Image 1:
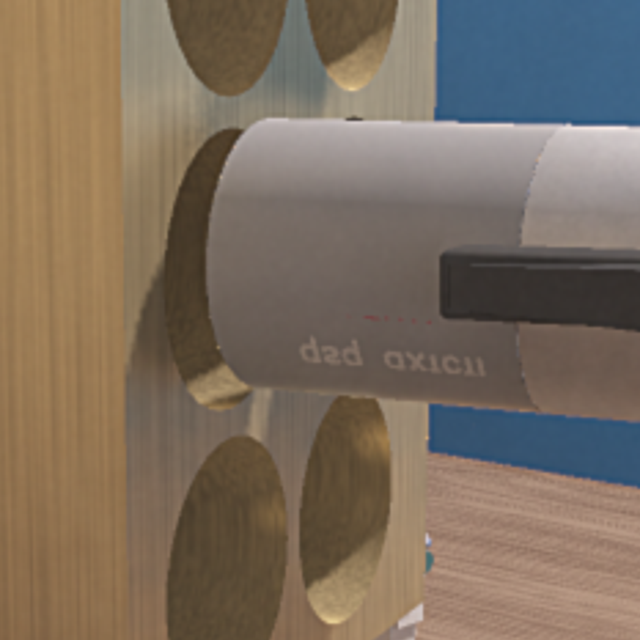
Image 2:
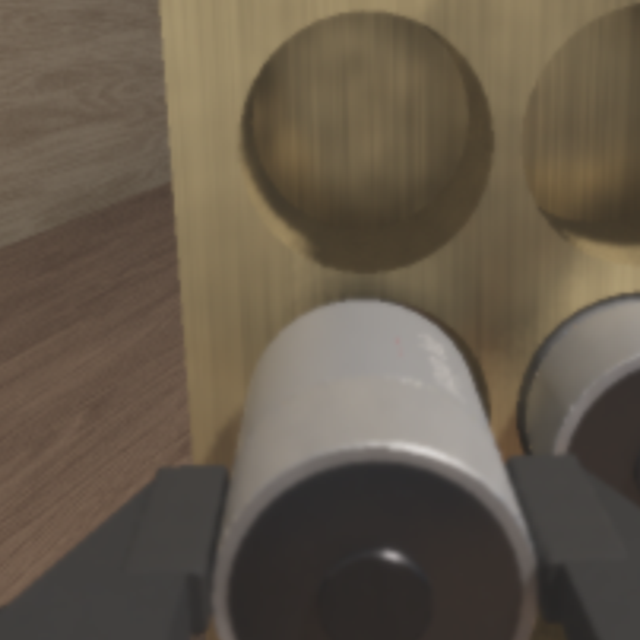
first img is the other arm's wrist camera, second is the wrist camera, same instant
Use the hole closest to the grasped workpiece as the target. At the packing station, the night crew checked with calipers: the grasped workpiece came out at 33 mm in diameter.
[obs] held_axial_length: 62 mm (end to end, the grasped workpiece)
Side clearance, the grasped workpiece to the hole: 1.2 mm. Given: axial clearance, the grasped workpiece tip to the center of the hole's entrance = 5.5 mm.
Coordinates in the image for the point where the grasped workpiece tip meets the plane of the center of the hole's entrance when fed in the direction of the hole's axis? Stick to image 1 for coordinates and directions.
(224, 251)

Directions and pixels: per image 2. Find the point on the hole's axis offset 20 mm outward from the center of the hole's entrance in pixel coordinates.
(376, 463)

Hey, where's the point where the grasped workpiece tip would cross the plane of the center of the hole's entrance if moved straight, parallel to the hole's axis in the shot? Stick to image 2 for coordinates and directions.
(360, 401)

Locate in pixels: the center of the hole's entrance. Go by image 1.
(230, 270)

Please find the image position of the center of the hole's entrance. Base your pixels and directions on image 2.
(372, 417)

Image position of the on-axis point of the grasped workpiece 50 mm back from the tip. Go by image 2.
(371, 555)

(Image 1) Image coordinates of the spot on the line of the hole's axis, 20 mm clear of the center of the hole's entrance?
(378, 279)

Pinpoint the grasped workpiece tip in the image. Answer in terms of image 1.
(264, 254)

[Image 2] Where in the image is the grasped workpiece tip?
(361, 412)

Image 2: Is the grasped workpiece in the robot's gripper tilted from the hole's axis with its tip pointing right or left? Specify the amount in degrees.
0°

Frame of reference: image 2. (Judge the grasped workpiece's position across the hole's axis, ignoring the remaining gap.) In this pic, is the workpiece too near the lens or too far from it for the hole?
Too near

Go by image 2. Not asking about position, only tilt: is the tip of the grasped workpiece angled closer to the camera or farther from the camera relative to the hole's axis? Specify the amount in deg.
0°

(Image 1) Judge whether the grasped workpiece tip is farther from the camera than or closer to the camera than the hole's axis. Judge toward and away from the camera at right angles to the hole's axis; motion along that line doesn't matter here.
closer
